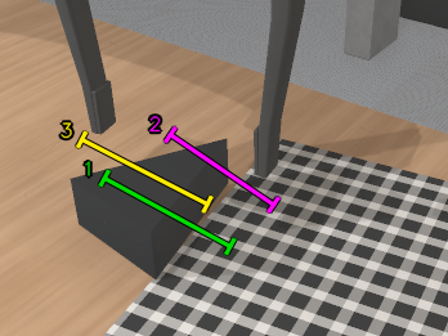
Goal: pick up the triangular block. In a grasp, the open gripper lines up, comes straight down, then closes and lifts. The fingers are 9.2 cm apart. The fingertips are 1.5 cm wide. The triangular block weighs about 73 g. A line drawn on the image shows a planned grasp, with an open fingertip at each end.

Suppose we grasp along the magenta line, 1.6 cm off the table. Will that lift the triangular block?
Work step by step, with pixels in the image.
Open fingertips: (170, 134) and (273, 204)
Way in: clear.
The fingers overlap it by 1.4 cm from their tips.
Width at the pads: 1.1 cm
Once gripped, the pads press on it about 20° from head-on.
Weight: about 73 g
Center of mass: (153, 203), 4.6 cm horizontally from the middle of where it's gripped
The pads can hold that.
Answer: Yes
